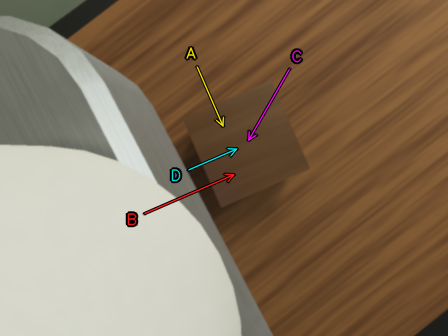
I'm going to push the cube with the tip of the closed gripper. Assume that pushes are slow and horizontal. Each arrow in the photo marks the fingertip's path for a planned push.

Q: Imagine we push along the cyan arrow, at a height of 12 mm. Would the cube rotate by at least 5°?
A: No
